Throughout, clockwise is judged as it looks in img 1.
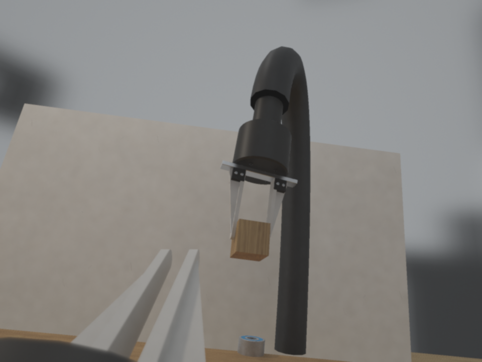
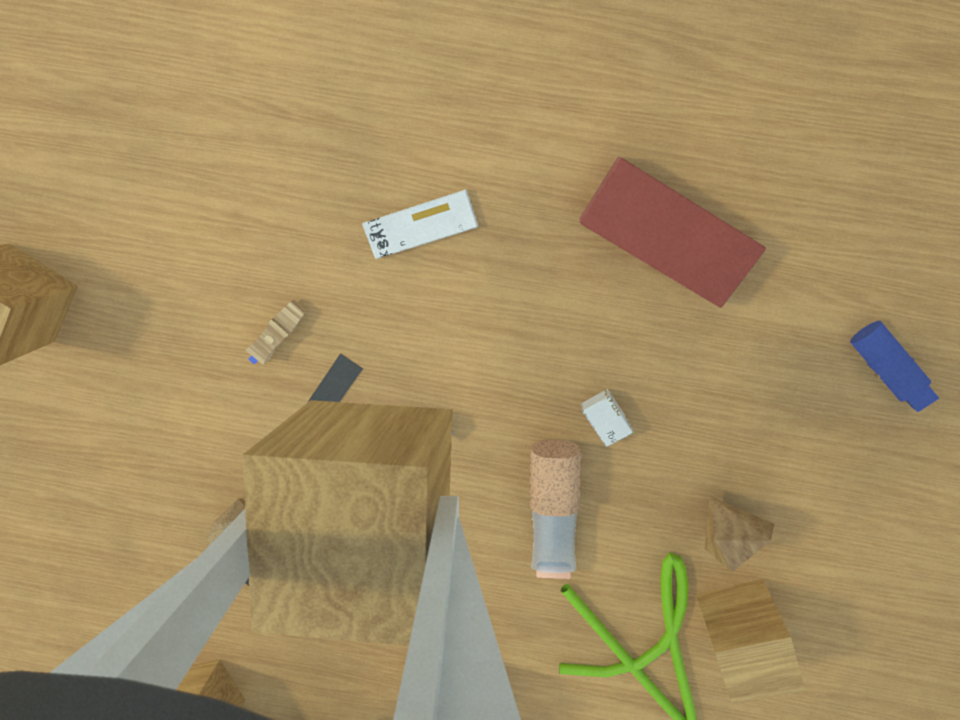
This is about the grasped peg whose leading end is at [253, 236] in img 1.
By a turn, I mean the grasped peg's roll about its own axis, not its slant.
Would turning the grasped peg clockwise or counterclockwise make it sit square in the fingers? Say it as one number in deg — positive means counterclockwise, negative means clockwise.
-4
